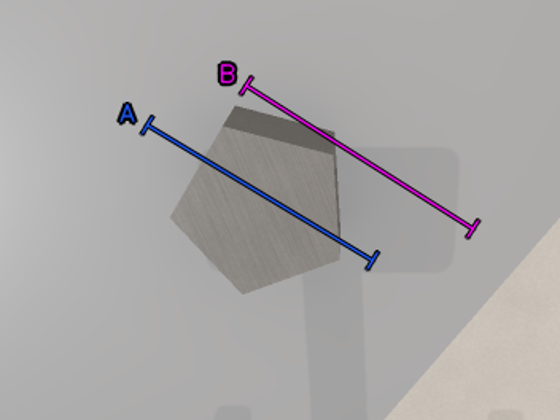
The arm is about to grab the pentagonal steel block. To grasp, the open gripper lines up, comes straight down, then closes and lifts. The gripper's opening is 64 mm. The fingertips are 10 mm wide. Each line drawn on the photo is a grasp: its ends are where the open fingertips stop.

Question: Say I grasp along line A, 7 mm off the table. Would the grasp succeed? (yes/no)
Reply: yes
